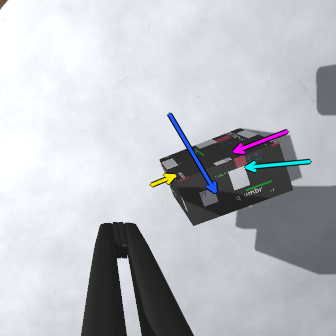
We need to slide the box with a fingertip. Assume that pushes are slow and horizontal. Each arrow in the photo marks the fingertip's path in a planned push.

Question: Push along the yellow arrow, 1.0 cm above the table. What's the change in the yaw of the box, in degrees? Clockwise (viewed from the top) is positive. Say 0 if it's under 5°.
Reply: 0
